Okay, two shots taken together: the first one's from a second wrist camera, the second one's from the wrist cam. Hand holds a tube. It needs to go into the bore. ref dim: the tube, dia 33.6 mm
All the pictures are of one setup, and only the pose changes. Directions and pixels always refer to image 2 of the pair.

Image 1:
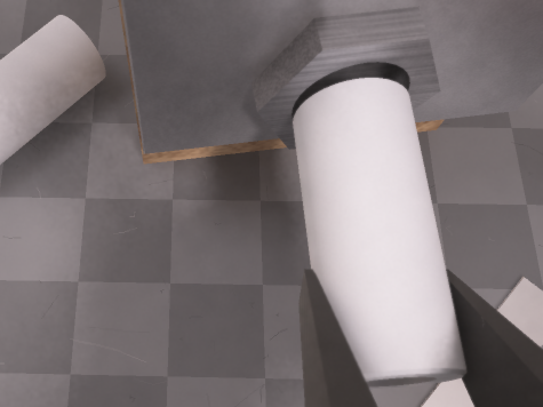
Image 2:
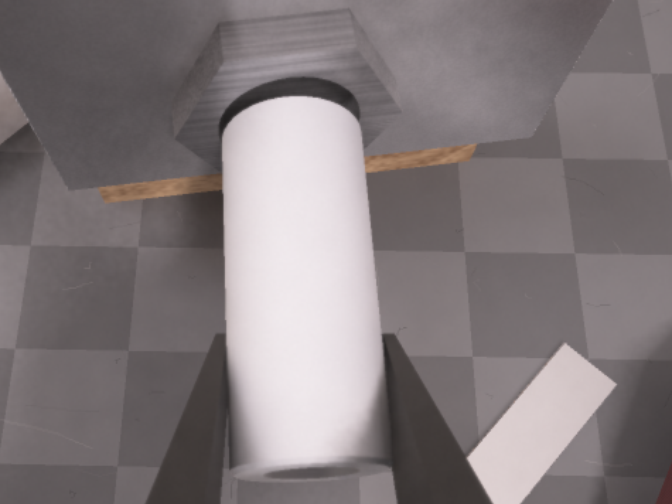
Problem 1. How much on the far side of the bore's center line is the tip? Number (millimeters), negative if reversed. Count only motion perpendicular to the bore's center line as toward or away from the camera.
2.5
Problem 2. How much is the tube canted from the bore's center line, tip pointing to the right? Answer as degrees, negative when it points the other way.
5
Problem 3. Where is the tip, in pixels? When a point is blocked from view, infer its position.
[291, 141]
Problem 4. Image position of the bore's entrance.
[289, 125]
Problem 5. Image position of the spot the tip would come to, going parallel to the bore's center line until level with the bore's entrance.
[290, 132]
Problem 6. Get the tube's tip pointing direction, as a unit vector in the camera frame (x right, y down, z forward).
[-0.04, -0.95, 0.32]
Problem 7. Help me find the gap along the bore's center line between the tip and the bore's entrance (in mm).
2.7 mm

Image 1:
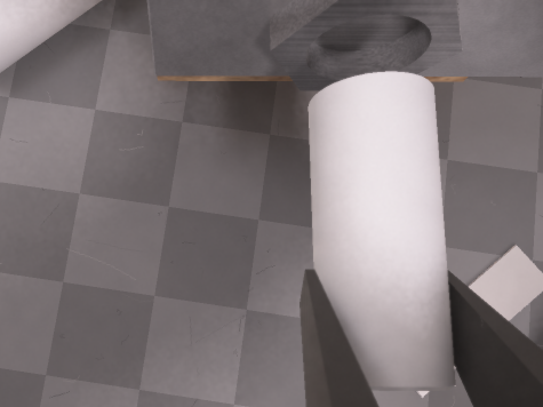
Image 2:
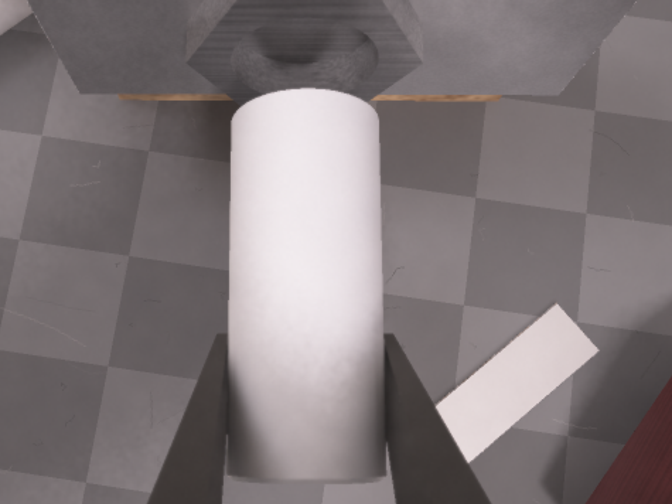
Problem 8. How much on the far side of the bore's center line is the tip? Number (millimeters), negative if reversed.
-0.1
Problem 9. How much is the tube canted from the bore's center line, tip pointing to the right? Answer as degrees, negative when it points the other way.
0
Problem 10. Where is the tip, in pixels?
[304, 126]
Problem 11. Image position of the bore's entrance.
[304, 63]
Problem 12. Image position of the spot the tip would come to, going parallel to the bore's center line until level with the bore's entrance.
[304, 63]
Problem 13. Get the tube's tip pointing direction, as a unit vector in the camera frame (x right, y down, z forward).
[0.00, -0.99, 0.15]
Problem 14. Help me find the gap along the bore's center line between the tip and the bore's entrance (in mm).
15.6 mm

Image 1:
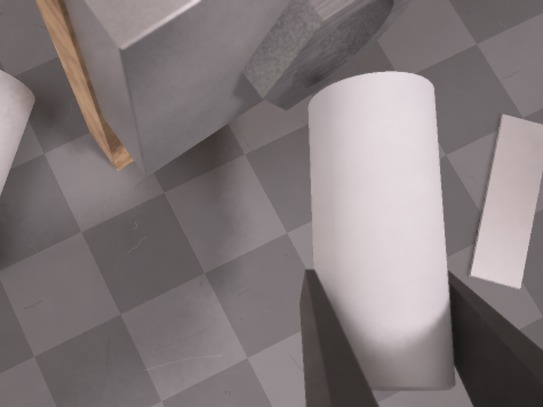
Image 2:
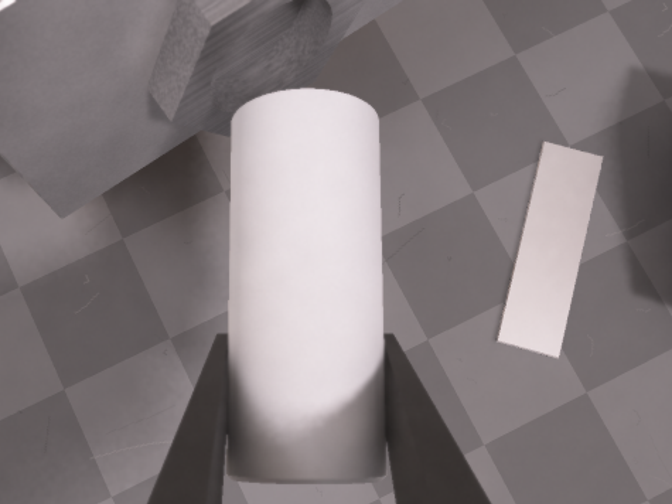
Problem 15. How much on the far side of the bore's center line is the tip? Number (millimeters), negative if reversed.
0.7
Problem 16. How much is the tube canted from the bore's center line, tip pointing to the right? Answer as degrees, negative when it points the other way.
33
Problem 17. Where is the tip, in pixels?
[304, 126]
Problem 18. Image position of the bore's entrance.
[271, 58]
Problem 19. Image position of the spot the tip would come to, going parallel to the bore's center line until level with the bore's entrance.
[261, 68]
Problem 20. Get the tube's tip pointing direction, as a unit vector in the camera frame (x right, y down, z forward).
[0.00, -0.99, 0.15]
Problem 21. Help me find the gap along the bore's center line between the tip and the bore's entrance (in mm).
17.4 mm

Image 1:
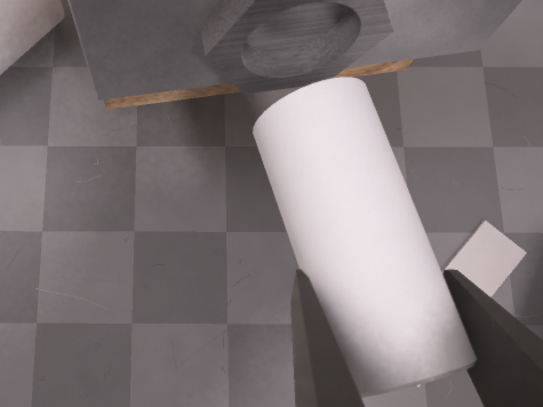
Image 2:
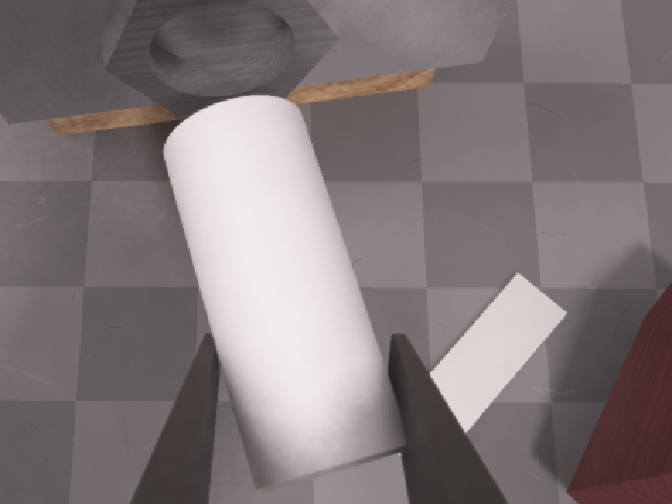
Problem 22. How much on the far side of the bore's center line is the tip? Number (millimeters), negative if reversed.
4.9
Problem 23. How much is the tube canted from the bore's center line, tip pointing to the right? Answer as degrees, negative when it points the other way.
-8
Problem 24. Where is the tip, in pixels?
[234, 140]
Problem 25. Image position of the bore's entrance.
[222, 54]
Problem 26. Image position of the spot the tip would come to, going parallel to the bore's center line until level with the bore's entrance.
[223, 67]
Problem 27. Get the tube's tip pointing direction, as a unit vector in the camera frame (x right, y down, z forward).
[-0.28, -0.94, 0.21]
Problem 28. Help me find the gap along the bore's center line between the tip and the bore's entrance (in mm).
19.3 mm
